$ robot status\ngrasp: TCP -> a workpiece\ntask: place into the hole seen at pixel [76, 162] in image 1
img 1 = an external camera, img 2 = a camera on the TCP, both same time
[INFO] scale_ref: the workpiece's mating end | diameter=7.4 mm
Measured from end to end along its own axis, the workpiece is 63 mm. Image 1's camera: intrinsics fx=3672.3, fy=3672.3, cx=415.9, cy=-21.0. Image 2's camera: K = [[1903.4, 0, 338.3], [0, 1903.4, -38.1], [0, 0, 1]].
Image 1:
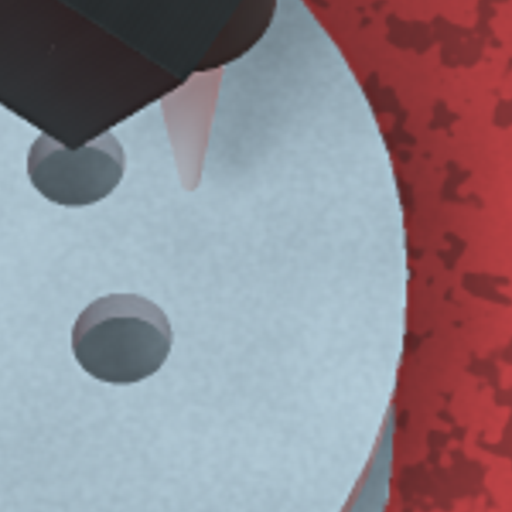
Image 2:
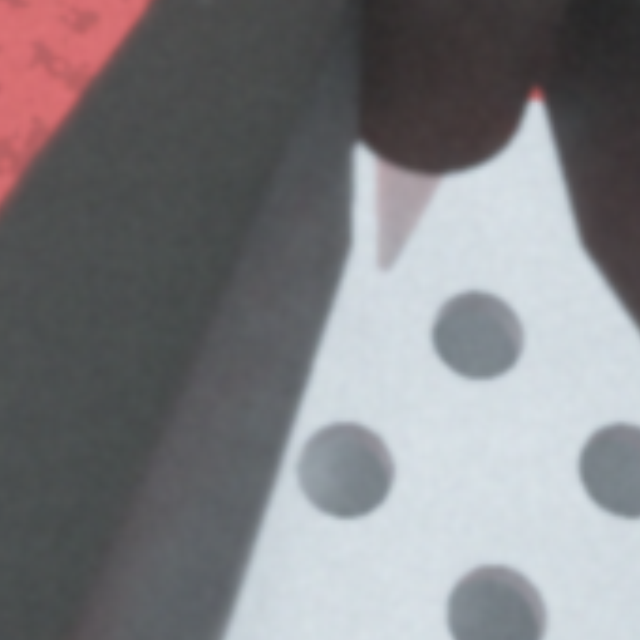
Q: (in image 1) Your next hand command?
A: Move the workpiece 9.0 mm left and 9.0 mm away from the camera. Then guide it straight in.
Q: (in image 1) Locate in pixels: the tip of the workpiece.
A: [190, 182]
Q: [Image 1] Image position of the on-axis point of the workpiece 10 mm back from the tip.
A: [188, 121]
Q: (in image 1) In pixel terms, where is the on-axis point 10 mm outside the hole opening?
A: [71, 104]
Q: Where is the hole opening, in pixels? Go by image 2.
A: [345, 469]
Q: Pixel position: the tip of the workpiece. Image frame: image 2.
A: [385, 263]
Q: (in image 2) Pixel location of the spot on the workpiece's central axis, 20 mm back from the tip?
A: [414, 149]
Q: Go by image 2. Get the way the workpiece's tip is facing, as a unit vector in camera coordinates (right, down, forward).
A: [-0.08, 0.53, 0.84]
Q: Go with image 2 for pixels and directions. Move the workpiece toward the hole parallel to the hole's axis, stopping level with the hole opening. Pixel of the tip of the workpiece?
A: [369, 323]
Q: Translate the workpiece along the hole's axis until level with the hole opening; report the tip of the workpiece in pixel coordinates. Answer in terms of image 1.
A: [191, 255]
